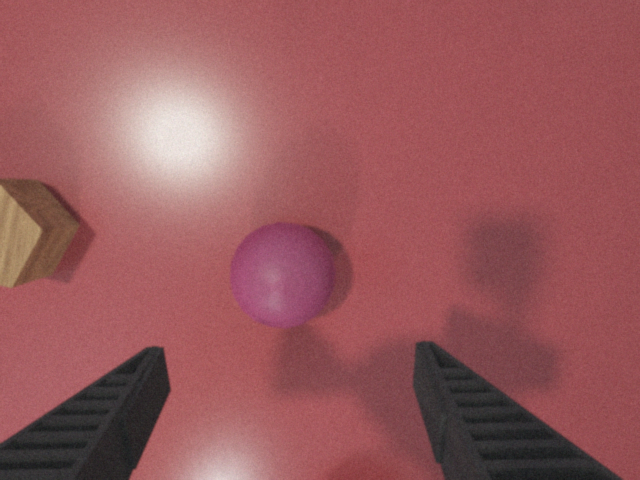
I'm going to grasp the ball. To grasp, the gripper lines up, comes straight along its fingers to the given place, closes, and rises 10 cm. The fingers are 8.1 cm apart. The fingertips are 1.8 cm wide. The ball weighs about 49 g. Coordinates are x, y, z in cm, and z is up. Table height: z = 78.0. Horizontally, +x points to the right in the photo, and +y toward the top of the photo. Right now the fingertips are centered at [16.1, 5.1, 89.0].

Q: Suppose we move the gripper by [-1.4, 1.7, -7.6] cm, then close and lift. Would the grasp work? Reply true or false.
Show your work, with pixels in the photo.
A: Open fingertips: [189, 274] and [352, 270]
Their height above the table: 3.4 cm
Way in: clear.
The fingers overlap it by 2.1 cm from their tips.
Width at the pads: 5.1 cm
Once gripped, the pads press on it about 10° from head-on.
Weight: about 49 g
Center of mass: [283, 274]
The pads can hold that.
Answer: true

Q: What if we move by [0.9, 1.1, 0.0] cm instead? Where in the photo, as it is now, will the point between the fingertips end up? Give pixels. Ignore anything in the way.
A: [319, 334]

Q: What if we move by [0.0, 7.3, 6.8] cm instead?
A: [261, 93]

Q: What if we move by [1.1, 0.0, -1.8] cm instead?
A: [324, 346]

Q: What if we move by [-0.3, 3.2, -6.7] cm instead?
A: [291, 243]
